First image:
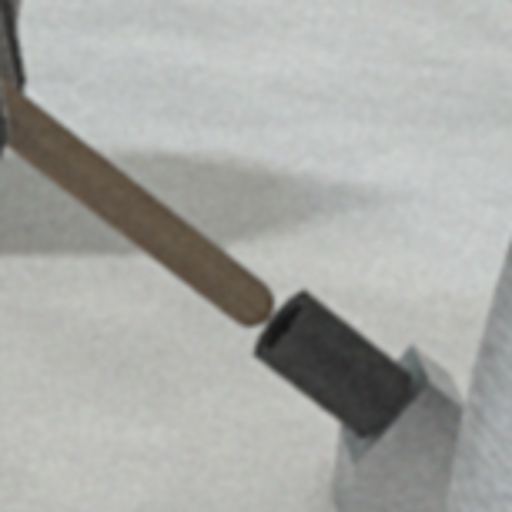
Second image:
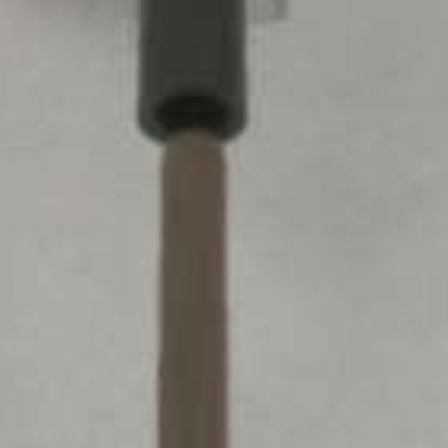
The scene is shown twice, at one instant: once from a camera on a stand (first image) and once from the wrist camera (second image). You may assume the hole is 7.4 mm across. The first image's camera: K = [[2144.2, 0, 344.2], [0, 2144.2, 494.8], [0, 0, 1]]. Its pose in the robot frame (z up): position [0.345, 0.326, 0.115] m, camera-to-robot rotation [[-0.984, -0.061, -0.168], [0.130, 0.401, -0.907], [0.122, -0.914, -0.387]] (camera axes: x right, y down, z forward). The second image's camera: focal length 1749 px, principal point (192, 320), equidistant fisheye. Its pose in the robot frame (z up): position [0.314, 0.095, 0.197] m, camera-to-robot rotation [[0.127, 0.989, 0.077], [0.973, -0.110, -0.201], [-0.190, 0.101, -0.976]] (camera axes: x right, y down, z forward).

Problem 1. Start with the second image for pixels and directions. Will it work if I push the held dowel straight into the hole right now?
Yes. It's lined up and straight, so push it straight in.
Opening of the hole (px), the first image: (280, 324)
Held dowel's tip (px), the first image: (269, 317)
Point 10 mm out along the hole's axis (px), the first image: (221, 278)
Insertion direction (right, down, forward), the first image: [0.75, 0.56, 0.36]
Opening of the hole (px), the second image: (192, 119)
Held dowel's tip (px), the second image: (193, 135)
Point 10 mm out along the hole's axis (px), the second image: (192, 203)
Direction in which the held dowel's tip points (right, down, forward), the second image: [0.00, -0.88, 0.48]
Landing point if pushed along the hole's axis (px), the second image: (193, 120)
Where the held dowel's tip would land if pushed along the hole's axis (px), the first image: (279, 325)
